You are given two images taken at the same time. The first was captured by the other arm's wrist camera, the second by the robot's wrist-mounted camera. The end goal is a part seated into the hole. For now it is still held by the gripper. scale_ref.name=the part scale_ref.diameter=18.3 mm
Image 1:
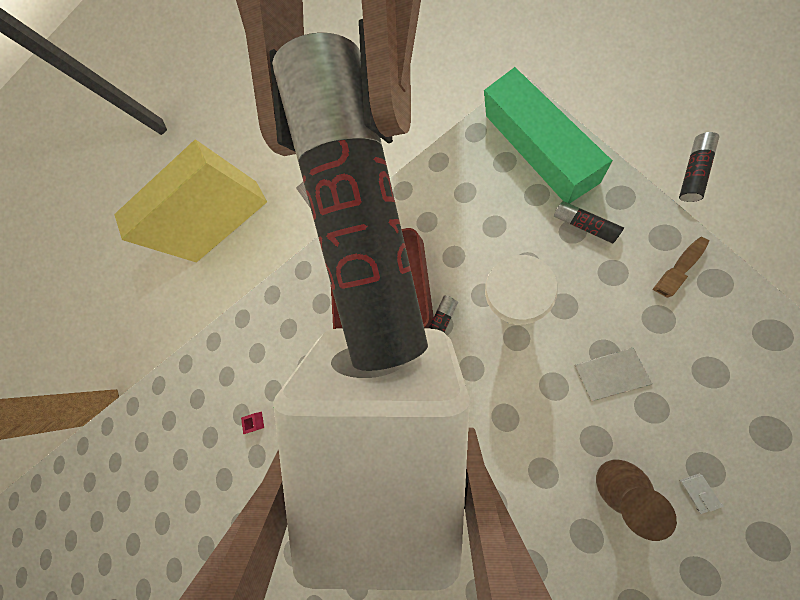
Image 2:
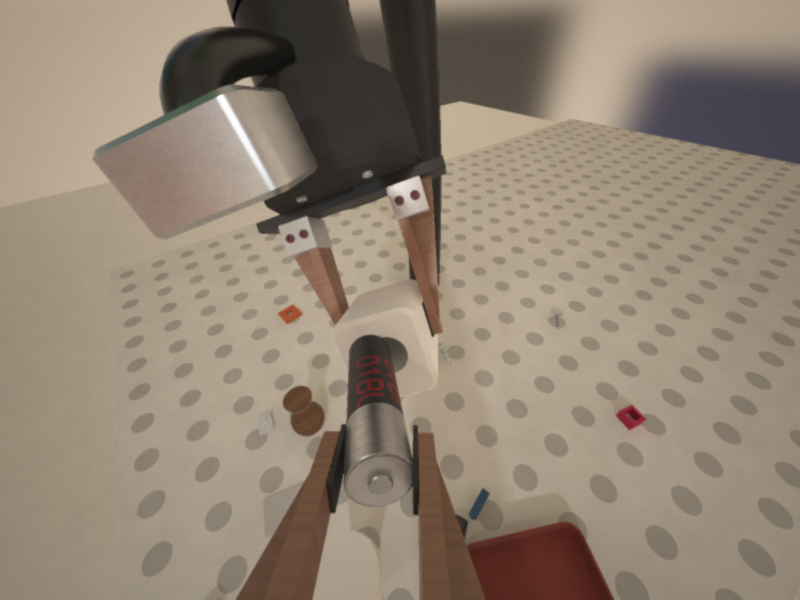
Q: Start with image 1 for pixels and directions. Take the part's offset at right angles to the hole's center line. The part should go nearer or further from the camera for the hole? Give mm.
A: Further, 6.1 mm.
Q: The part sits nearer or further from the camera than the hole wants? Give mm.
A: Nearer, 6.1 mm.
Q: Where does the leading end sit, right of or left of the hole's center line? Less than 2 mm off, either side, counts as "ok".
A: right
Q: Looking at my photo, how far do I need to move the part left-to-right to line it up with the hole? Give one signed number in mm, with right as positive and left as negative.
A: -5.3 mm
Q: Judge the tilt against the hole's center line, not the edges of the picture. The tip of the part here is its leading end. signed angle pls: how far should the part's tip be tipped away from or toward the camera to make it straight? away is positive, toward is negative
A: +7°
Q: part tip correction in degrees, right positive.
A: -12
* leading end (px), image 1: (390, 354)
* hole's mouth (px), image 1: (369, 359)
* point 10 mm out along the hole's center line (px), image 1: (367, 322)
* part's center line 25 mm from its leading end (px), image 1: (364, 250)
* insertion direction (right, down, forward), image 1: [0.00, 0.97, 0.24]
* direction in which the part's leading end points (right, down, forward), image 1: [0.23, 0.96, 0.14]
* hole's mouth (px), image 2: (387, 355)
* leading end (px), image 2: (369, 352)
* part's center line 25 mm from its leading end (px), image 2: (372, 386)
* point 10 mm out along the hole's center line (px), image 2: (383, 367)
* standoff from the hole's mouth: 3.9 mm
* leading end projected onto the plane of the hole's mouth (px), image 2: (371, 348)
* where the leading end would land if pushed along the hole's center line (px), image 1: (390, 369)
